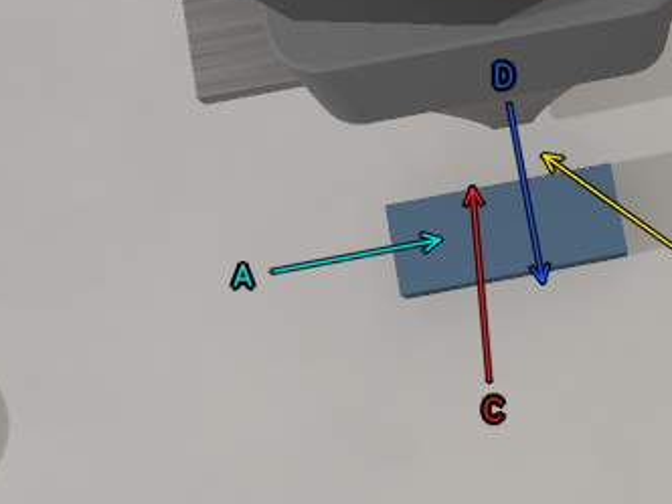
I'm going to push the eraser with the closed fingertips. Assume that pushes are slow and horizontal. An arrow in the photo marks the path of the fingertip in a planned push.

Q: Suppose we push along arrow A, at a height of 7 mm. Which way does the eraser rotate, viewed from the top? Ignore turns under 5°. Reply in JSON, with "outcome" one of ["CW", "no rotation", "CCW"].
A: {"outcome": "no rotation"}
